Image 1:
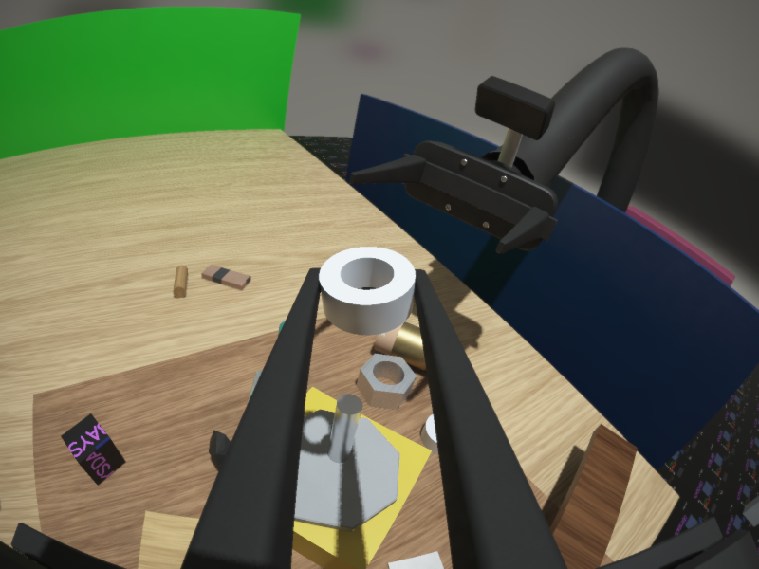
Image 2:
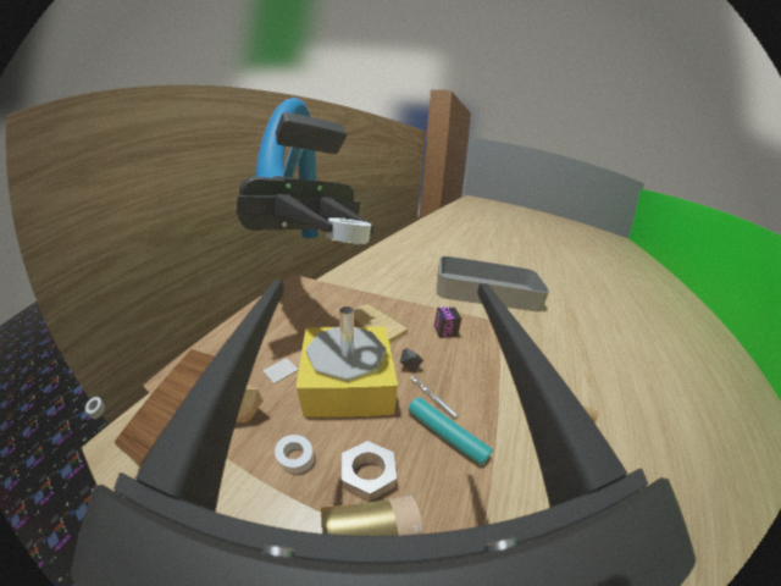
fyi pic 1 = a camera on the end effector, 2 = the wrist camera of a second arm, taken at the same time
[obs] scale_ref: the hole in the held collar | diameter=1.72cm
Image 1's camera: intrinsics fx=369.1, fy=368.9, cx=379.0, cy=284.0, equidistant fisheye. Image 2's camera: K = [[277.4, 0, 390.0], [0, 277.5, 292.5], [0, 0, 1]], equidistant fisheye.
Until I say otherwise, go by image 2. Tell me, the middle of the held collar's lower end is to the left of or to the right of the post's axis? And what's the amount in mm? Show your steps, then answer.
Bottom at (347, 239), post at (346, 310)
Gap along the axis ≈ 58.6 mm
Pushed straight on, it lands at (347, 308)
Its miss has a component of 0.9 px to the right
Scale that way ≈ 1.23 px/mm
Offset = 0.9 / 1.23 = 0.7 mm
Answer: 0.7 mm right

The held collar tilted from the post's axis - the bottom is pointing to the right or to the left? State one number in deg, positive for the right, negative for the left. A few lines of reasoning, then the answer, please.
Bottom at (347, 239)
10 mm back along its center line: (349, 225)
If it were straight, that would be at (347, 225)
The difference has a component of 1.8 px to the right
At about 1.4 px/mm, that's 1.8 / 1.4 = 1.3 mm
Its back end leans asin(1.3 / 10) = 7° that way, so its bottom points to the left
Answer: -7

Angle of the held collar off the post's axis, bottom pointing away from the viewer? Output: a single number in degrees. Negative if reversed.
-9

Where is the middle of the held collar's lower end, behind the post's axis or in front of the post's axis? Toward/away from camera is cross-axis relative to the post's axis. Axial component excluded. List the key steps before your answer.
Image 2: bottom at (347, 239), post at (346, 310)
Image 1: bottom at (367, 303), post at (349, 404)
Let g be the gap along the axis, d the offset away from image 2's camera, and s the offset to the right in image 2
s ≈ 0.8 mm
In image 2 it looks 50.7 mm out along the axis: 0.84 g + 0.53 d = 50.7
In image 1 it looks 34.2 mm out along the axis: 0.61 g - 0.74 d + 0.28 s = 34.2
Solving: g = 58.8 mm, d = 2.5 mm
Answer: Behind
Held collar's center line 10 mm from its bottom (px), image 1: (367, 279)
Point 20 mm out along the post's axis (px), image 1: (356, 375)
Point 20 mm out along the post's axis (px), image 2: (346, 288)
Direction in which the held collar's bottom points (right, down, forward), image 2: [-0.17, 0.93, 0.32]
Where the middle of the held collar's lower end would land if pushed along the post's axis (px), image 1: (345, 406)

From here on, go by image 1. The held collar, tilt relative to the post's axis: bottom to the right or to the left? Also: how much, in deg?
10° right

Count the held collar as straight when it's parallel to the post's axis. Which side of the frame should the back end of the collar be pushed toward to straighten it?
Right
